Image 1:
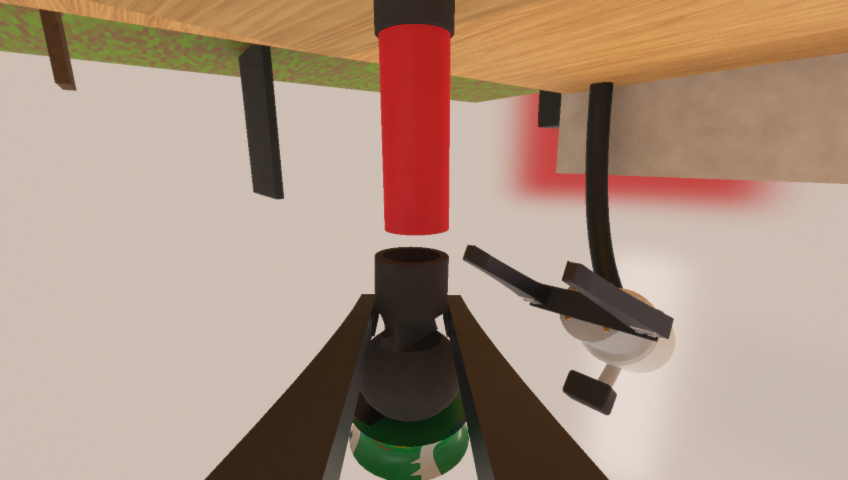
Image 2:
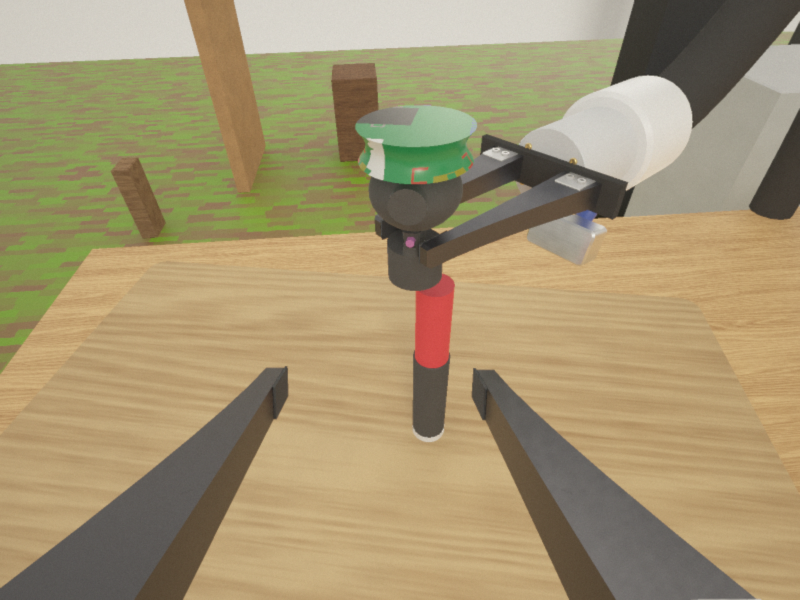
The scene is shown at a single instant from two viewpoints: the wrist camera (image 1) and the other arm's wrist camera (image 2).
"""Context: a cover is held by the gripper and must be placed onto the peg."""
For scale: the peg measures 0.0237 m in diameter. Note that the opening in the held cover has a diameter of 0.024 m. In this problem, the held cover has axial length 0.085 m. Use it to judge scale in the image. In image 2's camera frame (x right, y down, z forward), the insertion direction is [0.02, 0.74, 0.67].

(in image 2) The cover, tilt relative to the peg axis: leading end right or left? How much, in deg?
0°

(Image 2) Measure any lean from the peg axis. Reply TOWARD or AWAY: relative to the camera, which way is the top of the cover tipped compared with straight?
AWAY

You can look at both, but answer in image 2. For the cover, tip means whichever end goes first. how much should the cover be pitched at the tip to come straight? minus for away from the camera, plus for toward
-2°

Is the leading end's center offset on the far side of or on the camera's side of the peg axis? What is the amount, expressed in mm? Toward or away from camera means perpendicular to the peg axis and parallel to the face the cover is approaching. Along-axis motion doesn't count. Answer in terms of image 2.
Camera's side, 9 mm

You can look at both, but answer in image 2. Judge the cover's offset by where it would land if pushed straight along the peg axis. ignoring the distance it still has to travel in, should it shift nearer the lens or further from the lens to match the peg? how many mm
further from the lens, 9 mm

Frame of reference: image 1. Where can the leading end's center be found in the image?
[411, 254]

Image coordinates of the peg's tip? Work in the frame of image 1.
[416, 228]

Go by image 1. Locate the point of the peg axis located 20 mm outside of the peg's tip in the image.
[417, 280]

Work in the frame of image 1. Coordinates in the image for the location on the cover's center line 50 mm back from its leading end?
[410, 364]

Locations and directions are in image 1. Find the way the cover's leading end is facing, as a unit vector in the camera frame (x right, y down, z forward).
[0.02, -0.98, -0.21]

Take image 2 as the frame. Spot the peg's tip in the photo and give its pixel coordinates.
[435, 284]

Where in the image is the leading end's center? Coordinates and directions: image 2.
[415, 274]

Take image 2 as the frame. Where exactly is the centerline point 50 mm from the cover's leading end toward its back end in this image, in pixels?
[415, 194]

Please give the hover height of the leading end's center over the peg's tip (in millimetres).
14 mm

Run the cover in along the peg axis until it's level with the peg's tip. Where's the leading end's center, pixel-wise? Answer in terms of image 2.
[414, 293]

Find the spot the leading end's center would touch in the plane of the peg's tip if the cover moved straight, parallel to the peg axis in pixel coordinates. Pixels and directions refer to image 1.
[411, 221]

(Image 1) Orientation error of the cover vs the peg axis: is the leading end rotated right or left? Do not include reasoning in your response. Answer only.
Right

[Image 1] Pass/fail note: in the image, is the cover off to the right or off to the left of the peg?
Off to the left

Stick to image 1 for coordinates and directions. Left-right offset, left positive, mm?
2 mm

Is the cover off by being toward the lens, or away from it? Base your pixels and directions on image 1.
Away from the lens, 15 mm.

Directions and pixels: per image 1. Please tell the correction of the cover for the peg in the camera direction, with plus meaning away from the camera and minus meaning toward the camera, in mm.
-15 mm
